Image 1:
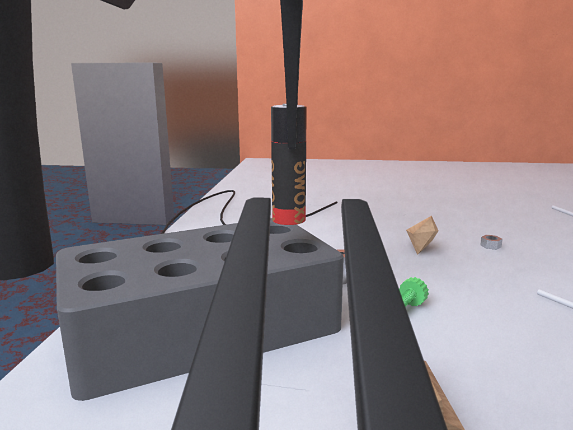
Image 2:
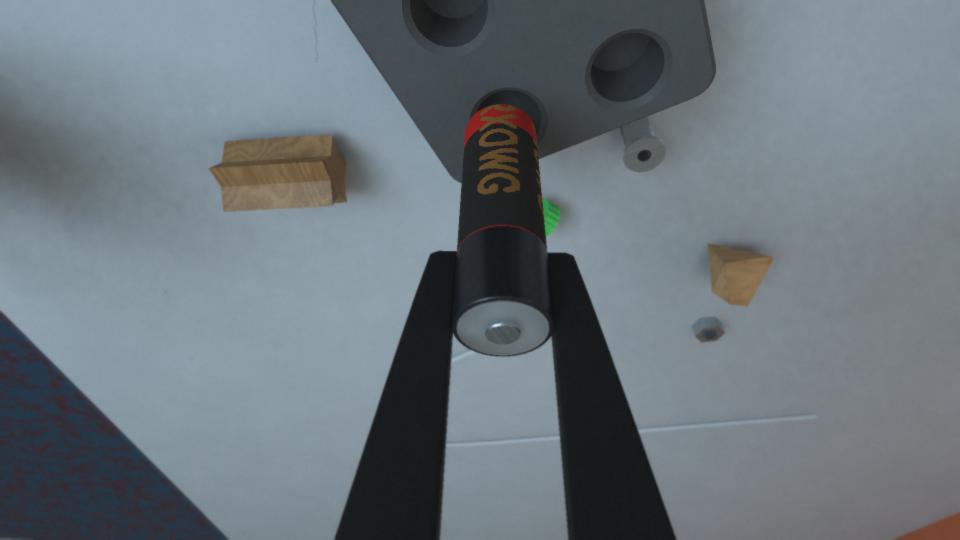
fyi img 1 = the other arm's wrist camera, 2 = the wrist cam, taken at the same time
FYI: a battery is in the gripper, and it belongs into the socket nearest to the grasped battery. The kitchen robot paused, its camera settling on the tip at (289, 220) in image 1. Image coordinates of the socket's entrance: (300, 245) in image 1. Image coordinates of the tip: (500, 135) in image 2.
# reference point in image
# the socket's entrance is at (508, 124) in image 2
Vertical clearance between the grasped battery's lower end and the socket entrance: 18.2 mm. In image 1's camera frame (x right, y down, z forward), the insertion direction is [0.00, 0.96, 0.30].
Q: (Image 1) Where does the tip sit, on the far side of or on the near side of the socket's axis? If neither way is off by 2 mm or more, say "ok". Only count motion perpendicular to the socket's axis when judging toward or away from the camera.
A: Near side

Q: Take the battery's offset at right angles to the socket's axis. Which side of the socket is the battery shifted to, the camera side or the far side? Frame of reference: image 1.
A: The camera side, 3 mm.

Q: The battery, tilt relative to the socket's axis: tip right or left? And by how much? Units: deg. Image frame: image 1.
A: 0.0°

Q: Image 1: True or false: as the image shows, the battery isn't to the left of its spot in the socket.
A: False

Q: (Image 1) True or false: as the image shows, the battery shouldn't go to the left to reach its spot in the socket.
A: True
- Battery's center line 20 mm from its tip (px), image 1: (288, 189)
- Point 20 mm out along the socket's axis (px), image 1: (300, 216)
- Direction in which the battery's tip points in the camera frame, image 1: [0.00, 0.96, 0.30]
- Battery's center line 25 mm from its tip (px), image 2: (501, 189)
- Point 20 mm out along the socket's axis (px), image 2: (509, 160)
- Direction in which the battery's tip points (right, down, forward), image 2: [0.02, -0.74, 0.67]
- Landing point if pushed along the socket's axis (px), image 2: (500, 103)
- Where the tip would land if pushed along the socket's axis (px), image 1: (289, 247)
